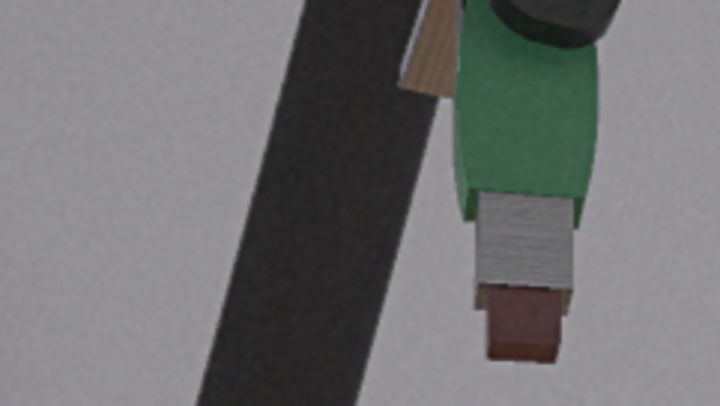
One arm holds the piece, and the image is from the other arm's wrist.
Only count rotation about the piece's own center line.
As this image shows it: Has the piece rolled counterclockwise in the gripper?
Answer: yes
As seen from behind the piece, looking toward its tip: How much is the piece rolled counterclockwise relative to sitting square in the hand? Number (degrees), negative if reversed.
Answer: -9.5
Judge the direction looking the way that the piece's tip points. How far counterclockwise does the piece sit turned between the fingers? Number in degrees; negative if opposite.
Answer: -9.5
